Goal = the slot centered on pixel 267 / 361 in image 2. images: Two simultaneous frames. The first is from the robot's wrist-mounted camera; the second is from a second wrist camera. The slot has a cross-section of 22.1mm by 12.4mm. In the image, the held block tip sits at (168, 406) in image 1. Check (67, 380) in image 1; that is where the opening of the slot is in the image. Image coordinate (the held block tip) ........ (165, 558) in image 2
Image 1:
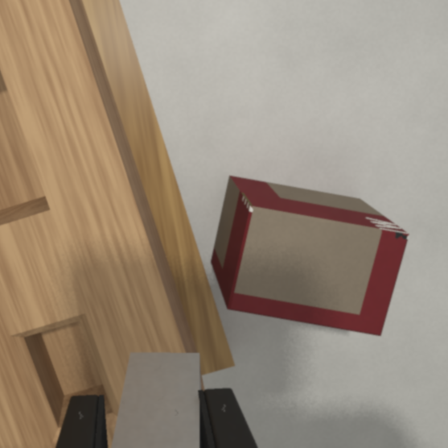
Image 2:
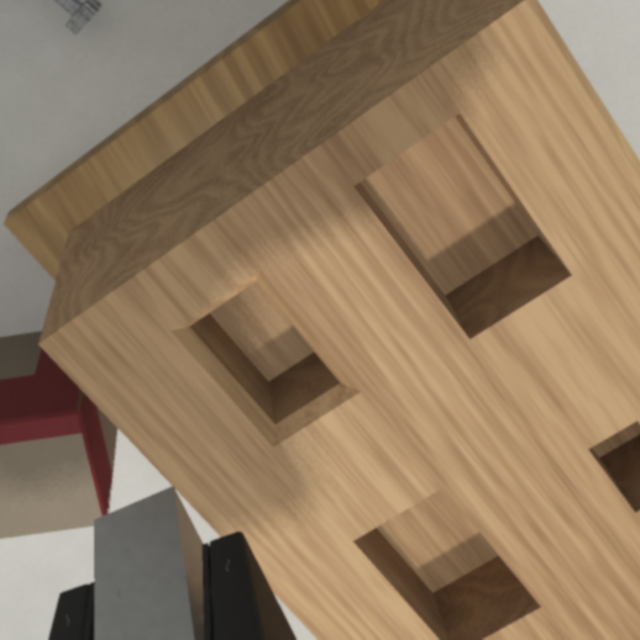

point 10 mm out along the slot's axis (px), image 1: (62, 408)
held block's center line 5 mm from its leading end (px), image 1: (166, 425)
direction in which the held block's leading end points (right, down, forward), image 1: [0.13, -0.23, 0.96]
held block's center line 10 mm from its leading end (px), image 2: (171, 610)
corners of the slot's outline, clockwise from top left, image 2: (189, 332), (257, 287), (342, 389), (276, 432)
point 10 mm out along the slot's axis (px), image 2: (272, 398)
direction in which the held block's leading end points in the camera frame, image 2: [-0.09, -0.30, 0.95]
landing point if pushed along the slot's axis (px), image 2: (168, 449)
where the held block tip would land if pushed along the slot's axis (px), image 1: (161, 338)
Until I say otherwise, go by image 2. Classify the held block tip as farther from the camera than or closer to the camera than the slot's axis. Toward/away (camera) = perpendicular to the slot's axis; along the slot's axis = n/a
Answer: farther
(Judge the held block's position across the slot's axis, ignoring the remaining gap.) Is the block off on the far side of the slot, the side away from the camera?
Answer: Yes
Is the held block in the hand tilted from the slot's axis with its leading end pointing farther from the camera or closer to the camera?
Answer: farther
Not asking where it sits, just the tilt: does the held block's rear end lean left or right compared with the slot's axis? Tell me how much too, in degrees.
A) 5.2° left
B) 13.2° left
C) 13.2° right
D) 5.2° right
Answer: D
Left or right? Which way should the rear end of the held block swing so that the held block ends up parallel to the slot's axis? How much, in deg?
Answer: 5.2° left
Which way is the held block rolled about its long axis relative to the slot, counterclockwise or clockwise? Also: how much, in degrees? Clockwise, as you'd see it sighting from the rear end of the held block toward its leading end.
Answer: 14.3° clockwise
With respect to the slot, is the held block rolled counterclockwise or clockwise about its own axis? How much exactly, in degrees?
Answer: 14.3° clockwise
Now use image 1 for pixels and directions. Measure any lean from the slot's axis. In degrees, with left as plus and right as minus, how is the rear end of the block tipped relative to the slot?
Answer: +5.9°
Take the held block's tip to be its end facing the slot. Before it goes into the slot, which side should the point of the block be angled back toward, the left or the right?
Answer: It should be angled back toward the left.
